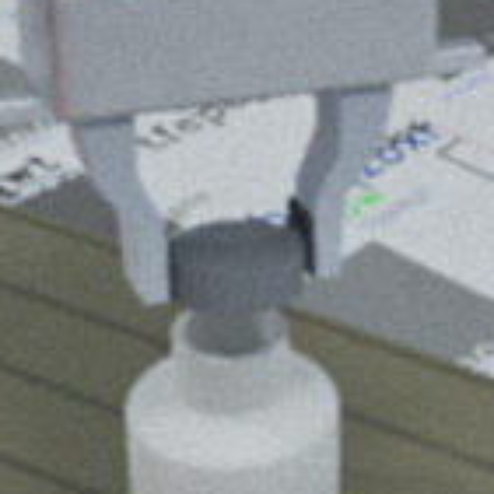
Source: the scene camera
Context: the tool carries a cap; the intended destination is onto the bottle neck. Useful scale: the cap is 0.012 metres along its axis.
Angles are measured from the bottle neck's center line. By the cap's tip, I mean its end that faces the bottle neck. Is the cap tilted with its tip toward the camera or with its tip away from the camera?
It's tilted 9.6° with its tip toward the camera.
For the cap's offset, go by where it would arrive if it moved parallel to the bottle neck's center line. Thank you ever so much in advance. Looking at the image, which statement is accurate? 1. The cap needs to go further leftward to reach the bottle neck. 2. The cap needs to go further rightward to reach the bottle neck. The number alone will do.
1
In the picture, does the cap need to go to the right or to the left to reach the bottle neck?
It needs to go to the left.
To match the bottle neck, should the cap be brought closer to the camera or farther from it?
Farther
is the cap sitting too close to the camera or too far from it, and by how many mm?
too close to the camera, 5 mm
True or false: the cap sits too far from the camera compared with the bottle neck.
False
